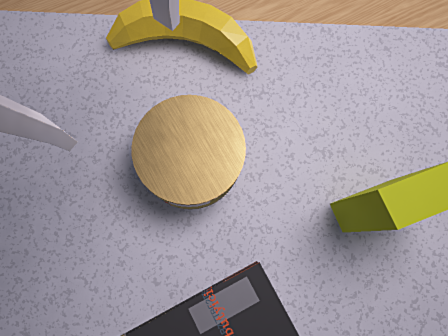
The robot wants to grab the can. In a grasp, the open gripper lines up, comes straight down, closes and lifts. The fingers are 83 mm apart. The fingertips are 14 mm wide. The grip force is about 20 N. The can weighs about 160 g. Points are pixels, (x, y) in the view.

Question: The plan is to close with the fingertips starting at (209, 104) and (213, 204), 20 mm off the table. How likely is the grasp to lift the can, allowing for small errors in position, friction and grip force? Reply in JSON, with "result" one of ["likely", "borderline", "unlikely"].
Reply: {"result": "borderline"}
